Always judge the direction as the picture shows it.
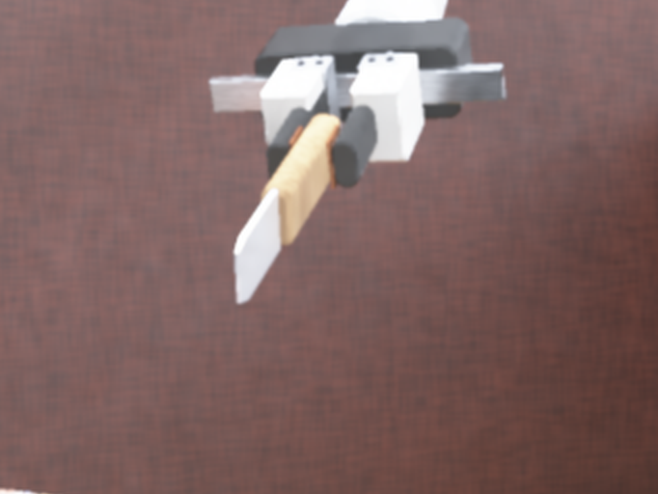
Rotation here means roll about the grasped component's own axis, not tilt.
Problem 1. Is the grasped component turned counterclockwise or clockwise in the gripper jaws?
clockwise
